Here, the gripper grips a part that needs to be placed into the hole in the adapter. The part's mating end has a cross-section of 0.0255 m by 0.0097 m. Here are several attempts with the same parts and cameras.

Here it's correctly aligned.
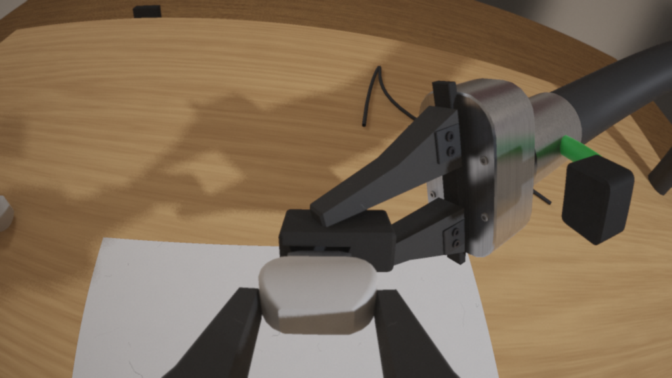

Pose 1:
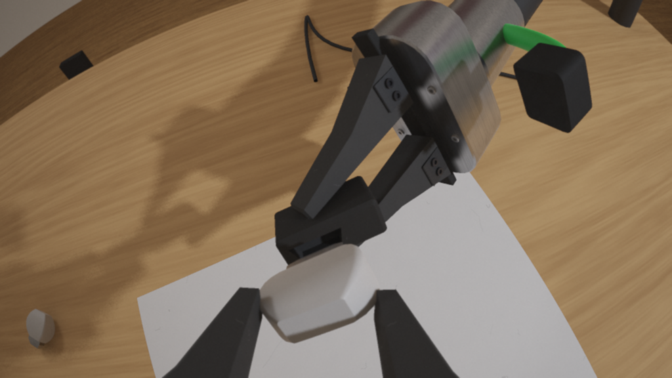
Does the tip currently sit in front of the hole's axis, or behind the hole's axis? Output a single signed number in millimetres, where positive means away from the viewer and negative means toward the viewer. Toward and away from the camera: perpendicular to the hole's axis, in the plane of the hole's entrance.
-3.0
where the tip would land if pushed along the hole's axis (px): (316, 242)

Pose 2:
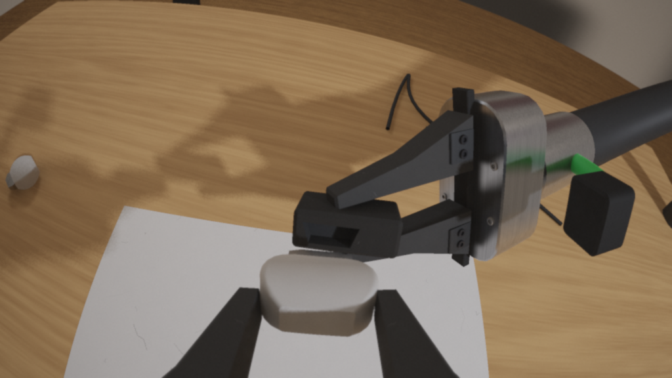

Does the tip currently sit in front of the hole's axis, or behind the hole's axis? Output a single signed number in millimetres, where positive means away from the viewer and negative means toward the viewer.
4.4
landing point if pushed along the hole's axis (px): (323, 243)

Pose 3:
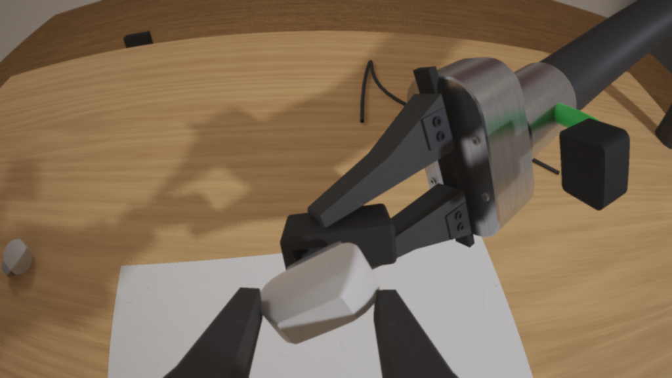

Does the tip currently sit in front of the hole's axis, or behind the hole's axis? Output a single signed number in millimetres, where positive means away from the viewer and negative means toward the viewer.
-1.6
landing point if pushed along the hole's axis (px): (320, 254)

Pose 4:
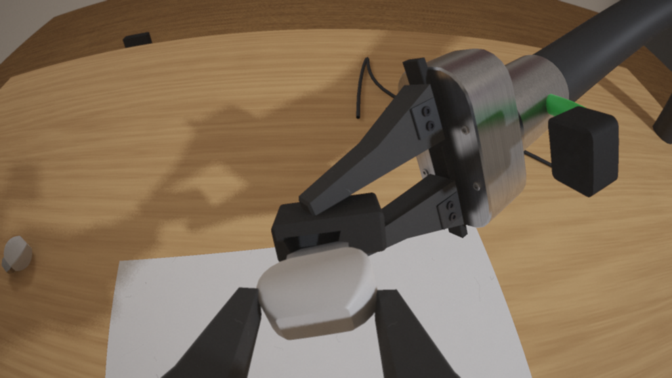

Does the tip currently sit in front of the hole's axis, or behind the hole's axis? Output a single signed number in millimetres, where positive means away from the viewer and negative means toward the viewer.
-1.0
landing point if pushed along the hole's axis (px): (321, 243)

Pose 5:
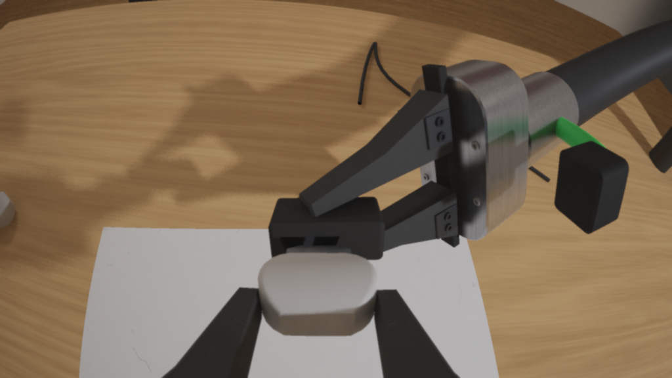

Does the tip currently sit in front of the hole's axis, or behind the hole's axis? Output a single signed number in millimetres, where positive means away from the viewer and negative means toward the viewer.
-0.5
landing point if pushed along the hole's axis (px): (319, 246)

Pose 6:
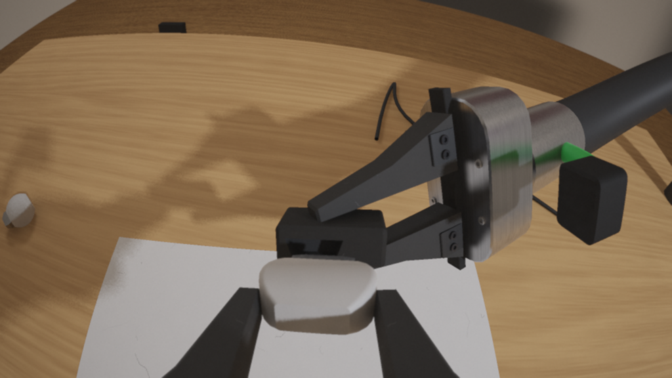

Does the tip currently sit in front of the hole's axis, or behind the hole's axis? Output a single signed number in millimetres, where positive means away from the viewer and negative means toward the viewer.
0.6
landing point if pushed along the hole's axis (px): (326, 253)

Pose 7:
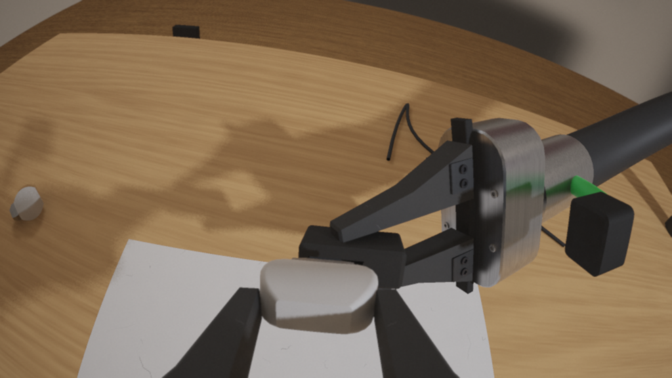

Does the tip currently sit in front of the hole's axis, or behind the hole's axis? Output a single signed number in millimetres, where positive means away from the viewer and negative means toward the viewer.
-5.1
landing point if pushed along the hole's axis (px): (325, 256)
